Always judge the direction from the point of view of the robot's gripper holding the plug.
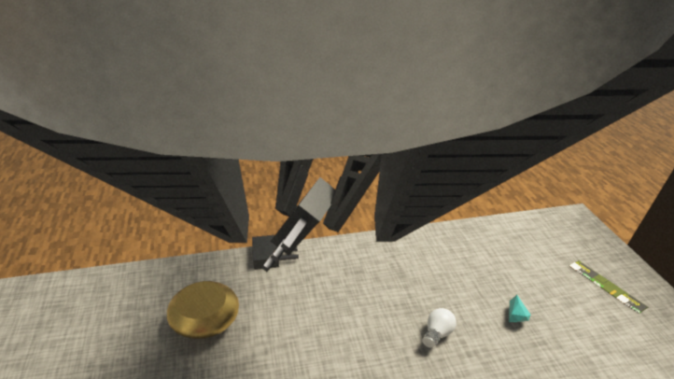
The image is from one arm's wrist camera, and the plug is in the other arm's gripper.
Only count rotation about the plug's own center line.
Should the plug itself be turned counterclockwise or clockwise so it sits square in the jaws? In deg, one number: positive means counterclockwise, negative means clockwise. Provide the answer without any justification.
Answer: -30
